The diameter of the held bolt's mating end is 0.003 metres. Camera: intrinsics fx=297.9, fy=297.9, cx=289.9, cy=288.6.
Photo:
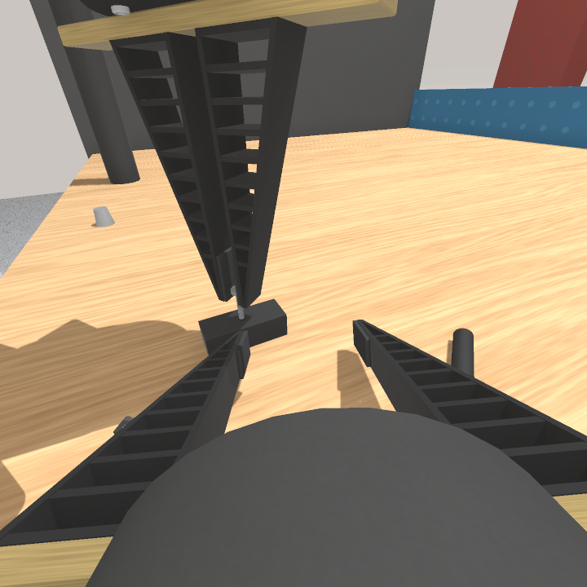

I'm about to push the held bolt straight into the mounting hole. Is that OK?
Yes. It's lined up and straight, so push it straight in.
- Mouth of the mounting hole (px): (241, 318)
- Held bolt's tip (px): (241, 317)
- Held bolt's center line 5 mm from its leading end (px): (240, 310)
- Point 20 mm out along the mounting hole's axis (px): (237, 287)
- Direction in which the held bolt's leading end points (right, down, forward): [0.02, 0.83, 0.55]
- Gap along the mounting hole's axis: 0 mm
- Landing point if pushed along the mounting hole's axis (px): (241, 318)
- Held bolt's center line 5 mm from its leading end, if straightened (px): (240, 310)
